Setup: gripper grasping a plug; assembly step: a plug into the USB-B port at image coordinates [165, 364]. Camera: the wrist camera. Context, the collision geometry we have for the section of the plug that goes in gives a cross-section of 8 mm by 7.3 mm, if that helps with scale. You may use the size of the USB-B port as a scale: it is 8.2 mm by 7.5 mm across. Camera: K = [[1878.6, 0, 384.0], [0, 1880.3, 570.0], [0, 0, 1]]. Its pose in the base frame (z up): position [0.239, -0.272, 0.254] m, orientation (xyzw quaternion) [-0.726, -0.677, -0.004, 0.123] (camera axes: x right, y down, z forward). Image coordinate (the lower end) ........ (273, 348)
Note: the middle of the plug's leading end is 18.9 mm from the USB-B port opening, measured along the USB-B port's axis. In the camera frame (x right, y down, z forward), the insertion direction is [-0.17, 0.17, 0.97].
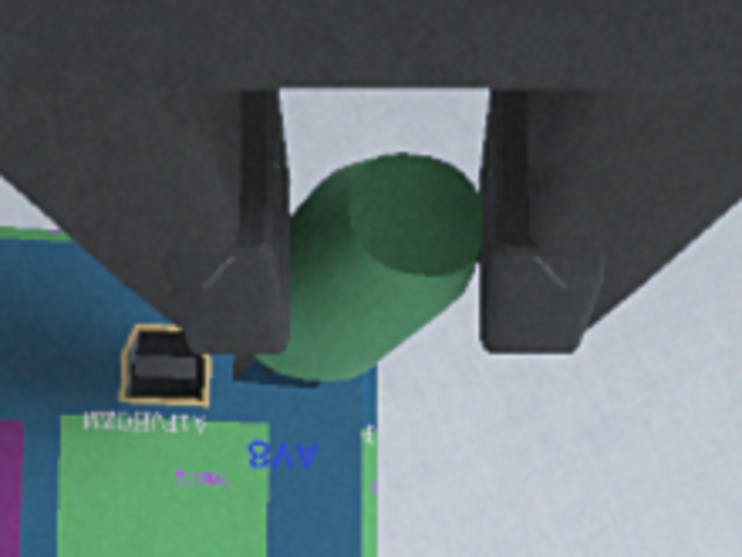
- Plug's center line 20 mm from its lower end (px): (340, 286)
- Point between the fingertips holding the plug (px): (384, 261)
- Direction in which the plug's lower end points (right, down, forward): [-0.34, 0.16, 0.93]
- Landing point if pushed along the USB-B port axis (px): (252, 400)
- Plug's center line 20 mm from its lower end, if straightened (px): (300, 281)
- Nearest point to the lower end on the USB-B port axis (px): (177, 308)

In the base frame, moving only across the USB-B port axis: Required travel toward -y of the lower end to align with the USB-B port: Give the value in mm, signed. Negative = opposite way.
+8.8

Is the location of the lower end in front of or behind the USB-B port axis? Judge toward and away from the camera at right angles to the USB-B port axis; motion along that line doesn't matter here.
In front

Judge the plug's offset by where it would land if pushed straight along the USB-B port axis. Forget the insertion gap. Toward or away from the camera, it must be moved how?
Away from the camera

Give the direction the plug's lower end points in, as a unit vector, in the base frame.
[-0.02, -0.17, -0.98]

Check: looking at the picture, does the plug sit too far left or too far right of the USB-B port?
Too far right

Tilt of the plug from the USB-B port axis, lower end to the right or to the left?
Left

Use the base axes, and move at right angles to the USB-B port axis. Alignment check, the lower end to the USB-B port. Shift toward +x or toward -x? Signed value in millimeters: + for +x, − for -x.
-4.2

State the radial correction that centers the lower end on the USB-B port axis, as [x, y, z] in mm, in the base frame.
[-4.2, -8.8, 0.0]

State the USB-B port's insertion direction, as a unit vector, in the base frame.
[0.00, 0.00, -1.00]
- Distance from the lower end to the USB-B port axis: 9.8 mm
